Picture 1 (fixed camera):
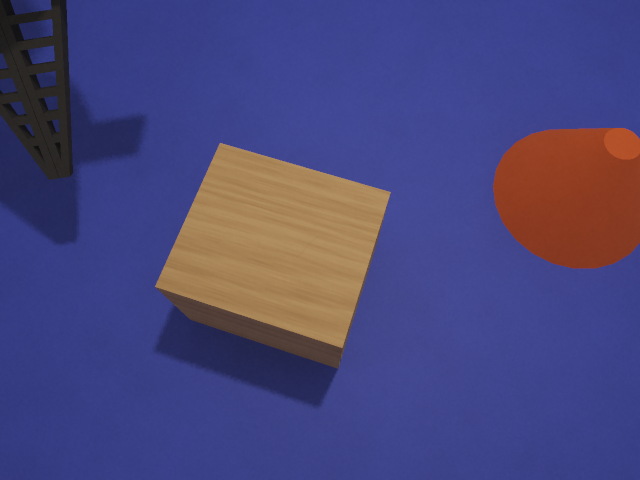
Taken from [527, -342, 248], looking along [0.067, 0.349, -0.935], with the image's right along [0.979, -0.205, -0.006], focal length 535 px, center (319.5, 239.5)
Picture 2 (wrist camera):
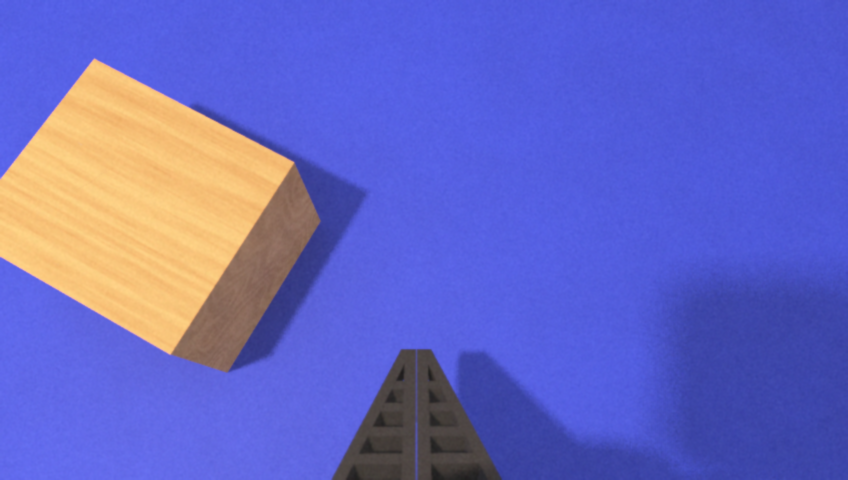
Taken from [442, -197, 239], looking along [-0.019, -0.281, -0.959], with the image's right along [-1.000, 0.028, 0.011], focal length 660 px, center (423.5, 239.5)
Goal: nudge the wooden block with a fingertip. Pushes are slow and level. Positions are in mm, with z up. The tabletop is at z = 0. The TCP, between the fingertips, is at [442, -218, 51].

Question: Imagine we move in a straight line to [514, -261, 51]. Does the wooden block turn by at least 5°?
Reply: No
